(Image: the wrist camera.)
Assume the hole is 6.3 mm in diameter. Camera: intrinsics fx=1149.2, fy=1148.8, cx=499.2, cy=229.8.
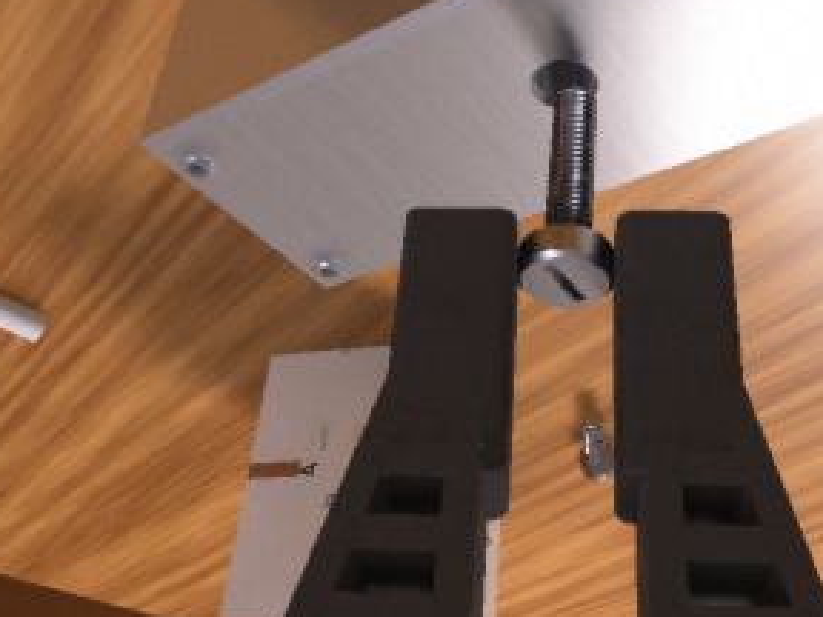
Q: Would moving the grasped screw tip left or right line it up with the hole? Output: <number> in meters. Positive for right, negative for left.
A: -0.0013
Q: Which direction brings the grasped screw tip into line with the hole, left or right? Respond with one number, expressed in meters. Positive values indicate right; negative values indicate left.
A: -0.0013
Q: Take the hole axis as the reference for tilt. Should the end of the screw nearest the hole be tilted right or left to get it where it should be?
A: left
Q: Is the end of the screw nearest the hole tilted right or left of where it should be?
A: right
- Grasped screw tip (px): (576, 102)
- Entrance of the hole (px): (564, 84)
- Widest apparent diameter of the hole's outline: 56 px
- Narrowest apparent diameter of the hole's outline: 40 px
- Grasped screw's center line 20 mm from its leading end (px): (566, 248)
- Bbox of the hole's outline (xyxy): [536, 64, 592, 104]
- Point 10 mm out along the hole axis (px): (562, 152)
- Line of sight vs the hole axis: 46°
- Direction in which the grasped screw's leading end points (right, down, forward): [0.09, -0.79, 0.61]
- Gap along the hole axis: 0.0030 m
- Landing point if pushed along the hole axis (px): (576, 82)
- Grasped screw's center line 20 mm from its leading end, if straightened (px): (573, 250)
